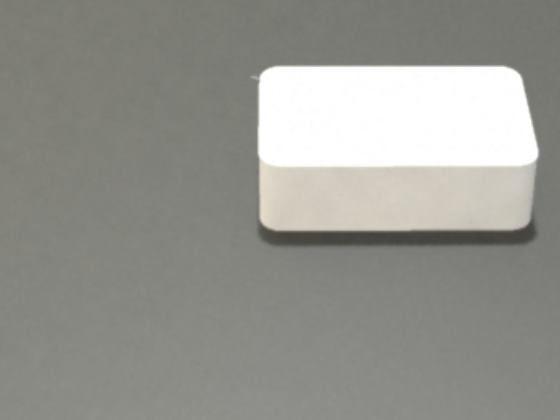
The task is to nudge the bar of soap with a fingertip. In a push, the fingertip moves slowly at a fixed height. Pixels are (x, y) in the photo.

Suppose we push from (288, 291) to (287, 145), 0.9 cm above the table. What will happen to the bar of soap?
It slides, and turns clockwise by about 35° (seen from above).

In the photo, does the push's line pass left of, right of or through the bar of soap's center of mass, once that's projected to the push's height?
Left of it
